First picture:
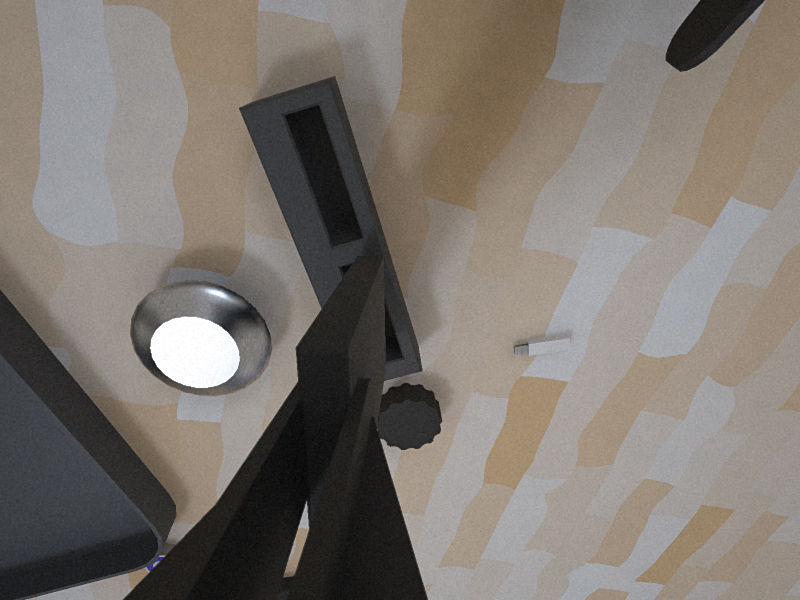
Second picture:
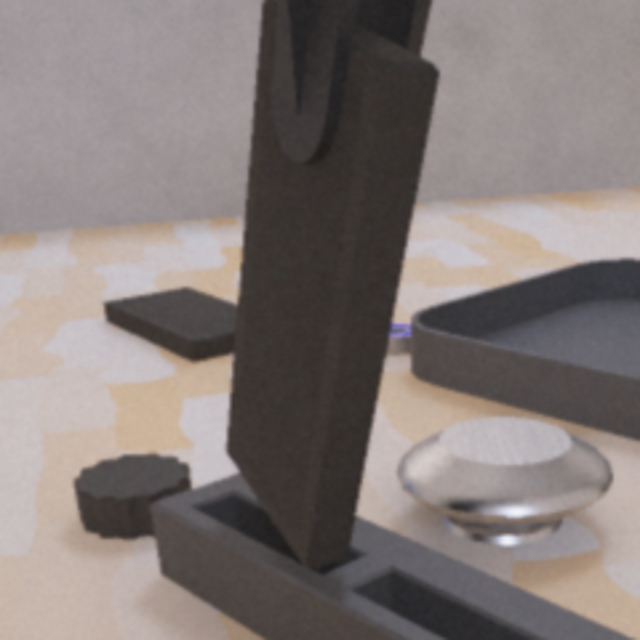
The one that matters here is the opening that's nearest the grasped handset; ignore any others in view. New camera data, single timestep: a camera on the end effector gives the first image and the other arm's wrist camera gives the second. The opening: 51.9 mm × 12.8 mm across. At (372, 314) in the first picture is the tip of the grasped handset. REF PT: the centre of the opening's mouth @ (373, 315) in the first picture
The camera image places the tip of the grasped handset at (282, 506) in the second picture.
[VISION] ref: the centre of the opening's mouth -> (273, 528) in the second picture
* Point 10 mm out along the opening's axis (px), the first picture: (373, 327)
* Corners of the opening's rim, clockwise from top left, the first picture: (340, 267), (370, 259), (403, 358), (376, 365)
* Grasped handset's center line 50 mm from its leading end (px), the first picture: (357, 362)
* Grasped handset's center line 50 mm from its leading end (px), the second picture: (308, 307)
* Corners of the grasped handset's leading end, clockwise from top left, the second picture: (230, 456), (260, 453), (340, 562), (307, 568)
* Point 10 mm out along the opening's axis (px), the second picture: (270, 491)
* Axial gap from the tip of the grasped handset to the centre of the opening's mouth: 8.3 mm
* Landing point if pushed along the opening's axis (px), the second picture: (284, 537)
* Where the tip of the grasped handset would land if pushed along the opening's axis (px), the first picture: (372, 304)

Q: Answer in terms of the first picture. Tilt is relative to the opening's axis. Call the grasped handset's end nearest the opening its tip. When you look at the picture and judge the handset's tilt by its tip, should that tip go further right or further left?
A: The tip should go further left.

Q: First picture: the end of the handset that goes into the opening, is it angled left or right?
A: right

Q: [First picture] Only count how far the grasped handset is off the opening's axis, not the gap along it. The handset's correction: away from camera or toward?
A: Away from the camera.

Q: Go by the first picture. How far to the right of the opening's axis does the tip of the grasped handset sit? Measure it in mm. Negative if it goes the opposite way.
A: -0.5

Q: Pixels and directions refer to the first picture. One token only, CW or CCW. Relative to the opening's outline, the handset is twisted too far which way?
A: CW

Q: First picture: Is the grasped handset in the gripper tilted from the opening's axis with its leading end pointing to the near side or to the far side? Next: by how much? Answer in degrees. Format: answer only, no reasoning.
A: Far side, 13°

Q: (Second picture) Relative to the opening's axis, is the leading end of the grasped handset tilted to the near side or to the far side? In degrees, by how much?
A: Far side, 10°

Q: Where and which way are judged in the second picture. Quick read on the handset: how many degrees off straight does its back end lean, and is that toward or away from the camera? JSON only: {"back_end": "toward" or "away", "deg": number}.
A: {"back_end": "toward", "deg": 10}

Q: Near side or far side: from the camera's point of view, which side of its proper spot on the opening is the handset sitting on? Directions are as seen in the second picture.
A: Near side

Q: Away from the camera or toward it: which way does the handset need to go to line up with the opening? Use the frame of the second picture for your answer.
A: away
